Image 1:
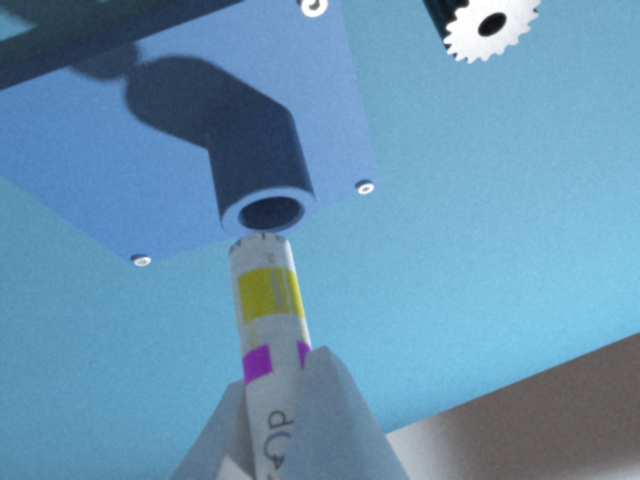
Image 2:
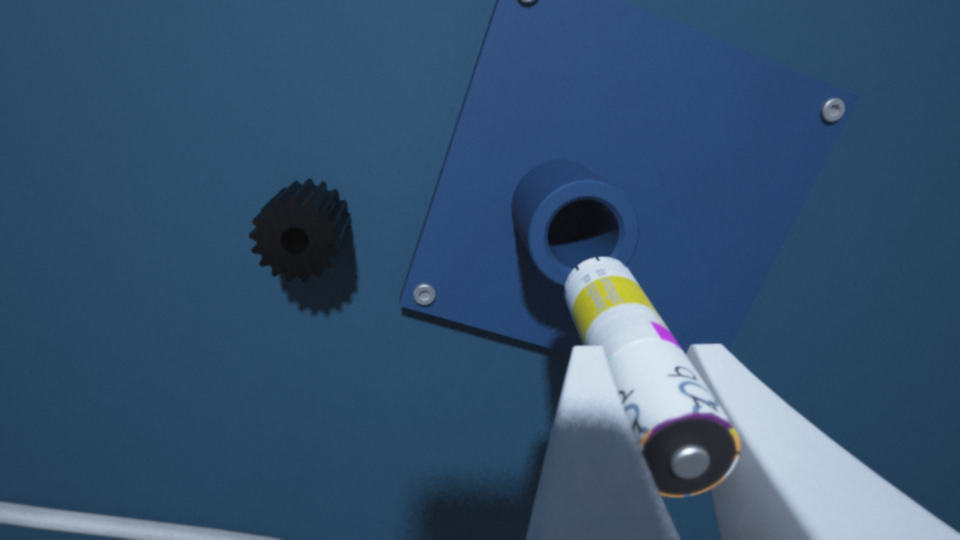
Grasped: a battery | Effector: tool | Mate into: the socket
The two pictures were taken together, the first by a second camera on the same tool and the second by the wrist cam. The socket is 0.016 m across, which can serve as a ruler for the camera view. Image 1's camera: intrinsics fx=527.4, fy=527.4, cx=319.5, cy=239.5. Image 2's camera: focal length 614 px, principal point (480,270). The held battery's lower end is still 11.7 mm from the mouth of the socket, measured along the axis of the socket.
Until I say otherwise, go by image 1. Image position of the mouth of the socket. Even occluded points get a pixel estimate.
(270,216)
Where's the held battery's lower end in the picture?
(258,249)
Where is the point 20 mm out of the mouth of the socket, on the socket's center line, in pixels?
(286,288)
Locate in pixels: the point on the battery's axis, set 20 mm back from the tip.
(272,328)
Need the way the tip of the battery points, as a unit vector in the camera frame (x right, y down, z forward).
[-0.20, -0.82, 0.54]
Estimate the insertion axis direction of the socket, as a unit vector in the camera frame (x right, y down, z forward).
[-0.23, -0.86, 0.45]
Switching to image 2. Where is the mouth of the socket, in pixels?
(584,236)
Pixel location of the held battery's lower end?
(598,287)
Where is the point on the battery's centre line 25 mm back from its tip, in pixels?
(633,354)
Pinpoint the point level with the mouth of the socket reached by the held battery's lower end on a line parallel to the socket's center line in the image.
(584,269)
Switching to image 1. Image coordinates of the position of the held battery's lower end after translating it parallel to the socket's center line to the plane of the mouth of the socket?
(250,207)
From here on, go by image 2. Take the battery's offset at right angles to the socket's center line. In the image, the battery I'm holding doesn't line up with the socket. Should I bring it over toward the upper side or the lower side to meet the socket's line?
upper
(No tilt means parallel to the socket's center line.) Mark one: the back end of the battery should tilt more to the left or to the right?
right
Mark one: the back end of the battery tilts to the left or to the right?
left
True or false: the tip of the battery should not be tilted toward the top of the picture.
True
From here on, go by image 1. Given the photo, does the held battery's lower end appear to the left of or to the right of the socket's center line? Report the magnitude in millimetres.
4.3 mm left
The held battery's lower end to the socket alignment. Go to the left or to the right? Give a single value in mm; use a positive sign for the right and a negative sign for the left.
4.3
